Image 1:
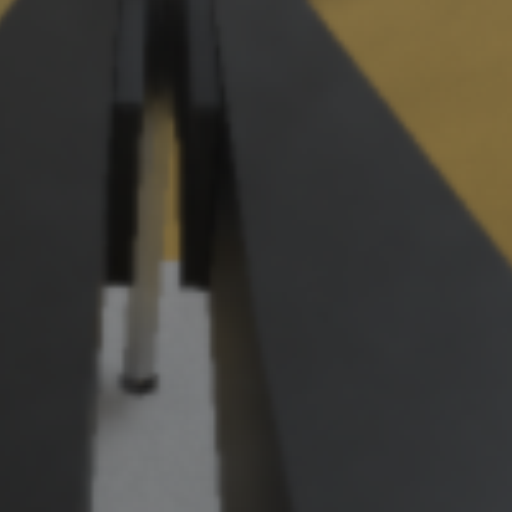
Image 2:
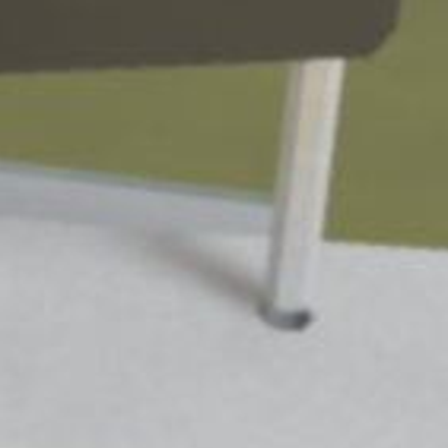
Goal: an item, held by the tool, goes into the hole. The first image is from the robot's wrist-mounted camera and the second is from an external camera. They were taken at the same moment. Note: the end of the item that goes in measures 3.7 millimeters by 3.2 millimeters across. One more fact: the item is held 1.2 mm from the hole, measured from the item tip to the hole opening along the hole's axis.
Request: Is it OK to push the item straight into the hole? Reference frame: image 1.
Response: Yes. It's lined up and straight, so push it straight in.

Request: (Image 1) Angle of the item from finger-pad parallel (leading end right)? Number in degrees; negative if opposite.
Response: -1
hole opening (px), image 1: (139, 381)
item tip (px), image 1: (138, 371)
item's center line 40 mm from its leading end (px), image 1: (162, 13)
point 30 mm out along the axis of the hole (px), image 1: (154, 123)
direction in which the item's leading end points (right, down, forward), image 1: [-0.06, 0.93, 0.37]
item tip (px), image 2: (287, 299)
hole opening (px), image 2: (285, 313)
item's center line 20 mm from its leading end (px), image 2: (314, 82)
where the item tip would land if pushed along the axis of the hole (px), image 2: (285, 312)
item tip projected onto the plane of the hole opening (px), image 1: (137, 381)
